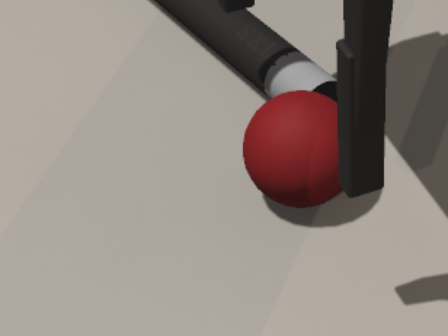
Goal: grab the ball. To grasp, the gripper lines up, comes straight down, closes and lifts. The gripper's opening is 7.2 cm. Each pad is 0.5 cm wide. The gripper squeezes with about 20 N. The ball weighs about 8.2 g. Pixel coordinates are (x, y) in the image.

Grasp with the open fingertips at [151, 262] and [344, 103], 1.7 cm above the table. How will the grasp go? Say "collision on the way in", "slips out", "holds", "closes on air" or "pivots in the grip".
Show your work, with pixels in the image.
Way in: clear.
The fingers overlap it by 1.3 cm from their tips.
Width at the pads: 2.9 cm
Once gripped, the pads press on it about 10° from head-on.
Weight: about 8.2 g
Center of mass: [301, 149], 0.1 cm horizontally from the middle of where it's gripped
The pads can hold that.
Answer: holds
